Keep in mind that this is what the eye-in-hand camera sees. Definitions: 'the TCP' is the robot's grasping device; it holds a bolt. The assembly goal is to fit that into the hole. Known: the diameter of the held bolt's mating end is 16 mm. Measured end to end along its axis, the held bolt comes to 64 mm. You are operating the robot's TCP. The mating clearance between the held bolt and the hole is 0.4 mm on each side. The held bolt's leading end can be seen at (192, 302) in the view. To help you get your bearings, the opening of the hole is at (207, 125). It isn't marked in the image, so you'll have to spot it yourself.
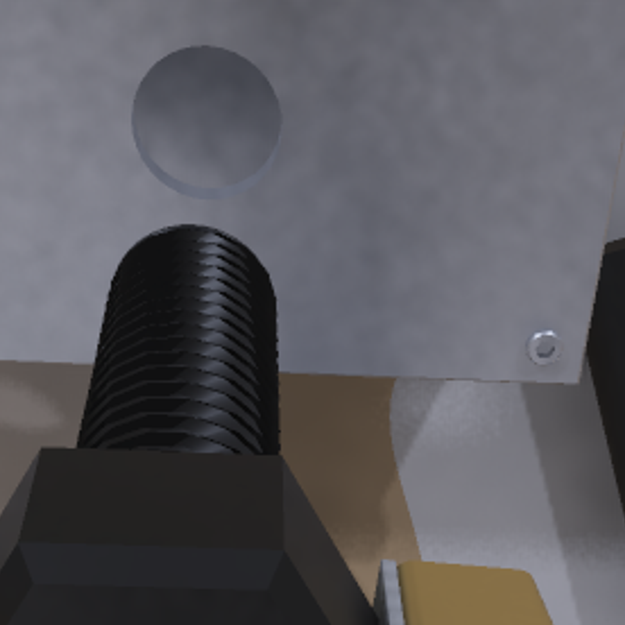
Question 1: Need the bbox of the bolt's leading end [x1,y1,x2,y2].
[115, 227, 269, 373]
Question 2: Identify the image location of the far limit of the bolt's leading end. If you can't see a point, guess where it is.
(186, 372)
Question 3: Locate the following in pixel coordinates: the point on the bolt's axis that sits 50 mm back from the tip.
(165, 607)
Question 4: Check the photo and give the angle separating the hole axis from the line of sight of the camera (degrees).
17 degrees
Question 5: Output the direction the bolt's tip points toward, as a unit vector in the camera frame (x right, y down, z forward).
[-0.05, -0.61, 0.79]
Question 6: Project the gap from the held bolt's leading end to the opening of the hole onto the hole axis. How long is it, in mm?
36 mm
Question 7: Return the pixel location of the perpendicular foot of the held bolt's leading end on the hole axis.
(196, 247)
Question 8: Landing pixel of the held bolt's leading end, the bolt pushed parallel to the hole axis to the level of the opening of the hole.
(204, 173)
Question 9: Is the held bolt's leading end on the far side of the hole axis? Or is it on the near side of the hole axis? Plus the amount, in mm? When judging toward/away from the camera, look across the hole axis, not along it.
Far side, 5 mm
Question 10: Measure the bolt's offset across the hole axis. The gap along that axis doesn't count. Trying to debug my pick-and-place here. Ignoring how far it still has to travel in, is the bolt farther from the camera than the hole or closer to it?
Farther
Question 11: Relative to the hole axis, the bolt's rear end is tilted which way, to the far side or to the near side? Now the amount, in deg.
0 degrees
